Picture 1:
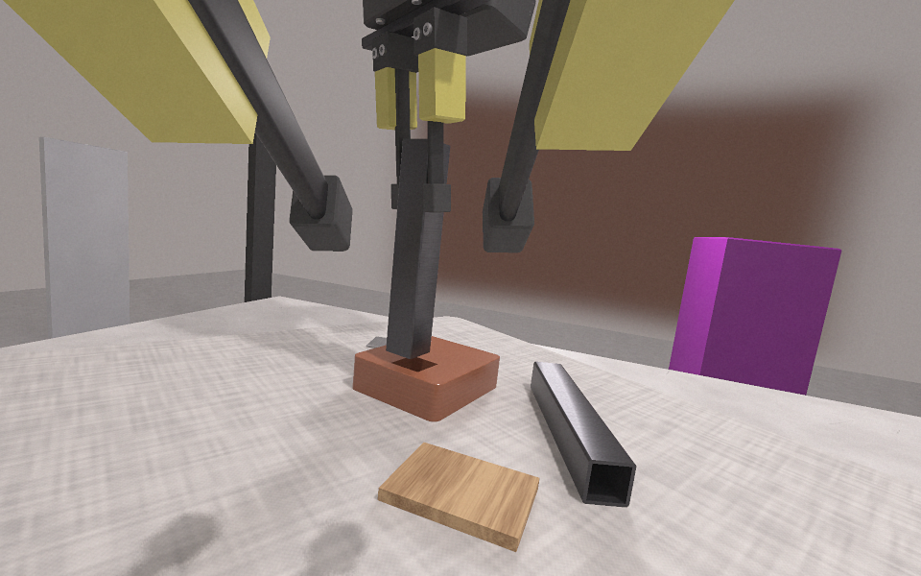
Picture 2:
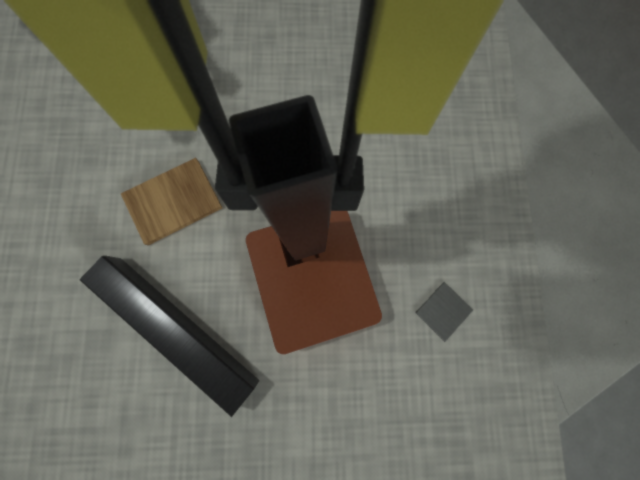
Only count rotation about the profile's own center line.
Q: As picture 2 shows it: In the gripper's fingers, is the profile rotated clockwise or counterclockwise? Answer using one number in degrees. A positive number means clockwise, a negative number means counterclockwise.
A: -17

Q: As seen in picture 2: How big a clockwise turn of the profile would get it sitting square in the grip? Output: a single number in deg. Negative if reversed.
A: 17

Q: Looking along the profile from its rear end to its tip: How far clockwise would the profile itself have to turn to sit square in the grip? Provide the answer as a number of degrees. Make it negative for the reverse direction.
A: 17

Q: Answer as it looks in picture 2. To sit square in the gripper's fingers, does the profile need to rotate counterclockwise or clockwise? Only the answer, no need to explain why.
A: Clockwise

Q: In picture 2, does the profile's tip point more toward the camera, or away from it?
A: Away
